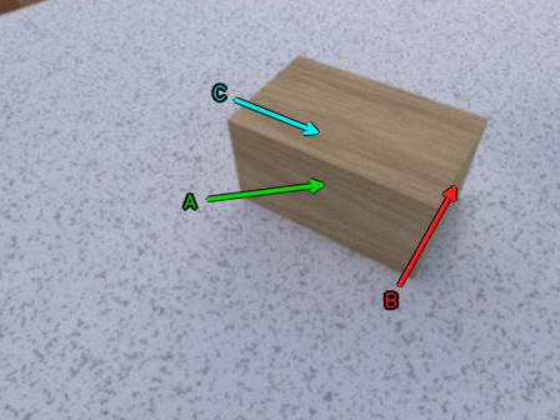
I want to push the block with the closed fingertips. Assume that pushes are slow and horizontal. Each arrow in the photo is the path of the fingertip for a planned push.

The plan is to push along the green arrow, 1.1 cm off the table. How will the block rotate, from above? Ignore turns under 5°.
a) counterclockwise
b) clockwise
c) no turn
b
